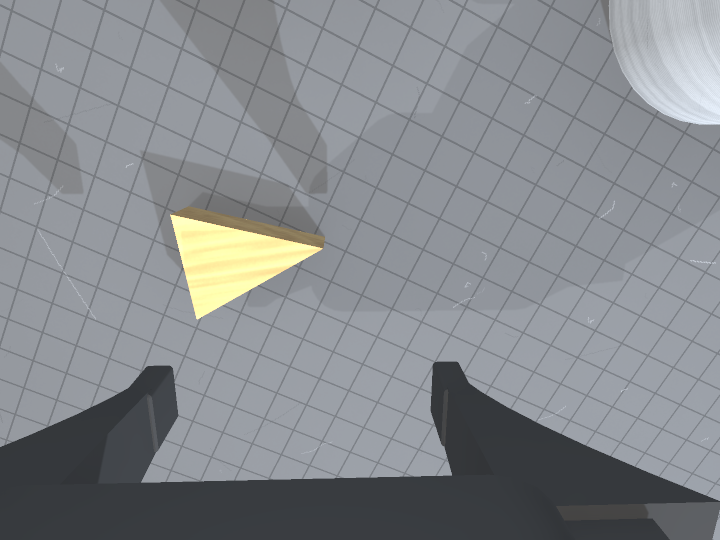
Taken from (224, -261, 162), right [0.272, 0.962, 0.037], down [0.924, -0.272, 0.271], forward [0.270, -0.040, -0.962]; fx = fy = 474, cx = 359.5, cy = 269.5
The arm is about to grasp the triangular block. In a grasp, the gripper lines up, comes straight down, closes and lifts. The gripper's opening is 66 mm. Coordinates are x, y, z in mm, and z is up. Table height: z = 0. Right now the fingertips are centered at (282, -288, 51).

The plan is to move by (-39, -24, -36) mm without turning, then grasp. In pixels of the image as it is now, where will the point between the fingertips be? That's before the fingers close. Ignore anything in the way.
(201, 243)

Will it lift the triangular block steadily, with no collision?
No.

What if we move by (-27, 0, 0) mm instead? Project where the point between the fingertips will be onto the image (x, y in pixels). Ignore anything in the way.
(271, 295)
